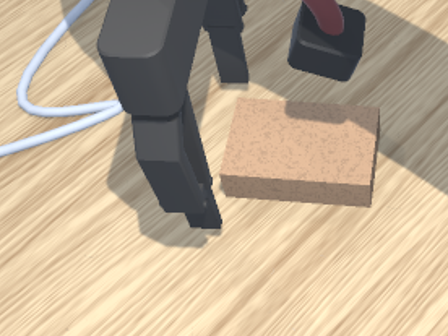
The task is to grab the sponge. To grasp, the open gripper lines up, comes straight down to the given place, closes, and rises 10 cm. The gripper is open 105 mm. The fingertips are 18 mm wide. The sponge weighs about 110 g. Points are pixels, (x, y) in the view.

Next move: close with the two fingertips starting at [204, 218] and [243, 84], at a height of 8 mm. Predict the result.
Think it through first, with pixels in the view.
Way in: clear.
The fingers overlap it by 17 mm from their tips.
Width at the pads: 58 mm
Once gripped, the pads press on it head-on.
Weight: about 110 g
Center of mass: [303, 151], 45 mm horizontally from the middle of where it's gripped
The pads can hold that.
Answer: It's held firmly, and lifts cleanly.
